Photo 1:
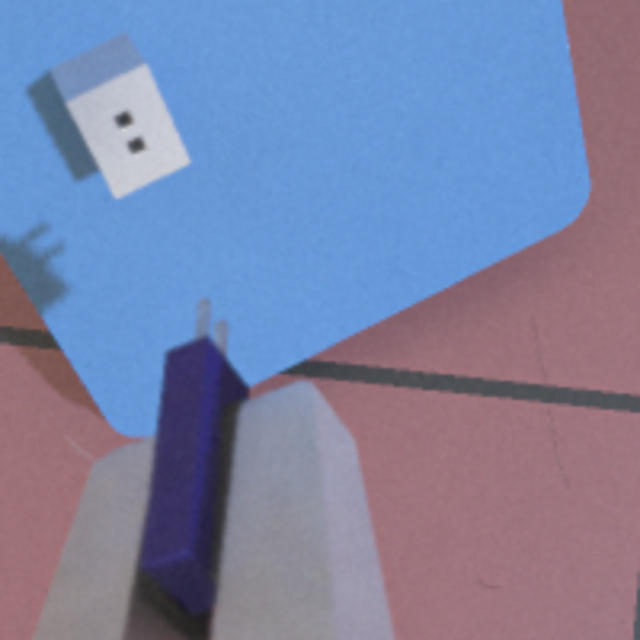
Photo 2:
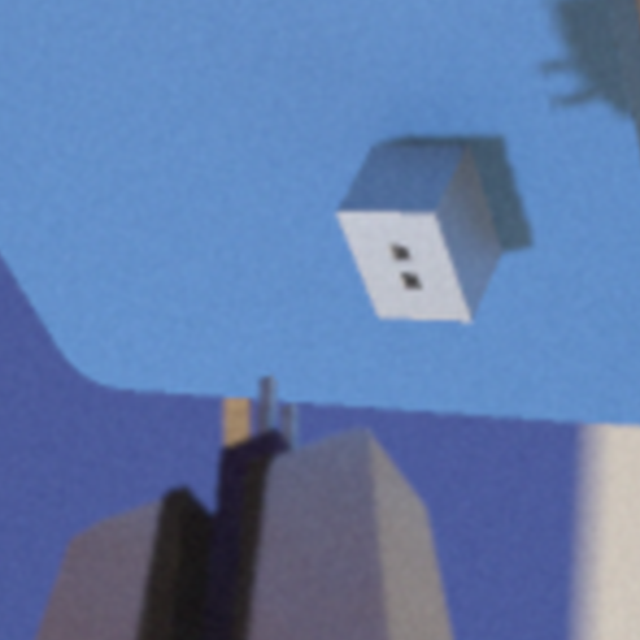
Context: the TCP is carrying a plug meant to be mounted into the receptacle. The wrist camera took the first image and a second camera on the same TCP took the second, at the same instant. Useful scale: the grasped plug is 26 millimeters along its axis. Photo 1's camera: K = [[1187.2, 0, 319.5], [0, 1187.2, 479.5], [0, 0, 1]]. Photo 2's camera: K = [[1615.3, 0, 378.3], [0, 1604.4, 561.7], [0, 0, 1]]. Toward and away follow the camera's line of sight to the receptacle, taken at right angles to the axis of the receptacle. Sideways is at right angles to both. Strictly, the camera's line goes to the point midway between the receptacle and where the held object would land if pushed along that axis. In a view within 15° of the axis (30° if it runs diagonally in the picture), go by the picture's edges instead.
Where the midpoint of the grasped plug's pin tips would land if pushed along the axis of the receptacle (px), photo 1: (153, 202)
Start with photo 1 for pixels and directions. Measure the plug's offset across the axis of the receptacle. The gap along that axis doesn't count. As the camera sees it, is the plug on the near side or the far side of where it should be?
the far side
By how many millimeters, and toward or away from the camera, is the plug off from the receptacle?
6.7 mm away from the camera.
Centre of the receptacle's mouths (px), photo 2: (405, 267)
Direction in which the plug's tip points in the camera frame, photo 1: [0.00, -0.76, 0.65]
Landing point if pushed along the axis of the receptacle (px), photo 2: (386, 191)
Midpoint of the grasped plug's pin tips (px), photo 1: (213, 312)
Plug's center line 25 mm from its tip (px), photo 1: (190, 577)
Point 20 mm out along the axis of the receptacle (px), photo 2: (293, 491)
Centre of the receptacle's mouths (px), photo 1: (130, 133)
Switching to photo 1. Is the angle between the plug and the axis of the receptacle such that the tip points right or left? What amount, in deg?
Right, 22 deg
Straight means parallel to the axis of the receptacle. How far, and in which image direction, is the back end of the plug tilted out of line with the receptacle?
22° to the left
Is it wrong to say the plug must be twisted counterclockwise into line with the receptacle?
Yes
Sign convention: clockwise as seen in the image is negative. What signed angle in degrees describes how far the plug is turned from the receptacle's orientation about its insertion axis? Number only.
10
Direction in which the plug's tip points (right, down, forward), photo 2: [0.00, -0.76, 0.65]
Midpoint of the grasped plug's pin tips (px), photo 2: (279, 394)
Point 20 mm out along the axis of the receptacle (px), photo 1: (197, 253)
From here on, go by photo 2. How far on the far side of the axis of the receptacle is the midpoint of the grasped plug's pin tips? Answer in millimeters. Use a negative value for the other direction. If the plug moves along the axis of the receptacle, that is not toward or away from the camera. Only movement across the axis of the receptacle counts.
-5.8
